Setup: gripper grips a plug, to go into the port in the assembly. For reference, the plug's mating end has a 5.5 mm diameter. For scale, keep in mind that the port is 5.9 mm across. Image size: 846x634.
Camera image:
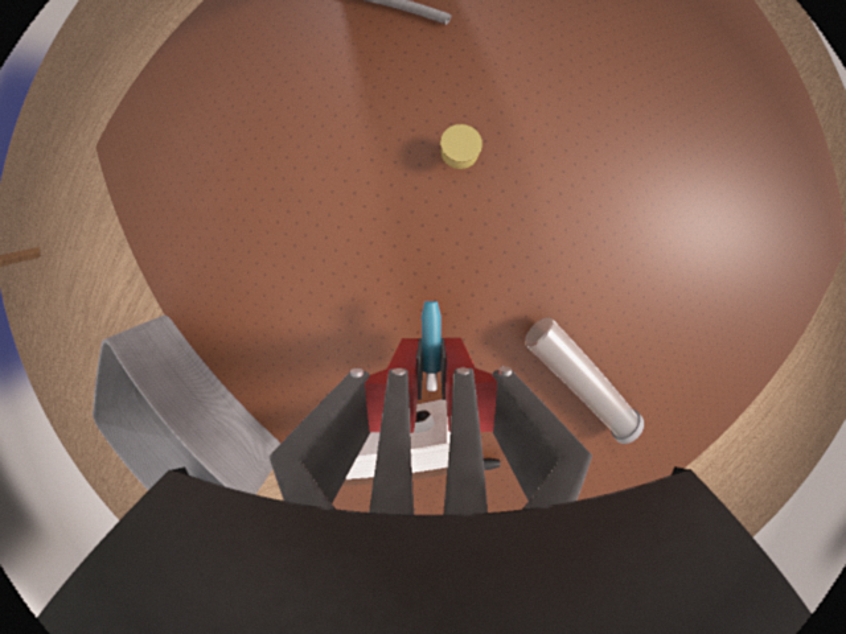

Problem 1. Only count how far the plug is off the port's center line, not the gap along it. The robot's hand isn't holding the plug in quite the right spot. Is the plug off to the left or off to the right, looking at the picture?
It's off to the right.
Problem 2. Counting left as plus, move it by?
10.3 mm
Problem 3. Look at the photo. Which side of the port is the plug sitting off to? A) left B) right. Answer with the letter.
B
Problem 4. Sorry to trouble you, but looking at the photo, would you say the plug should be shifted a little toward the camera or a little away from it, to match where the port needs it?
toward
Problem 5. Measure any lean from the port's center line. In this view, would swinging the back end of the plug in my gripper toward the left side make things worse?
No
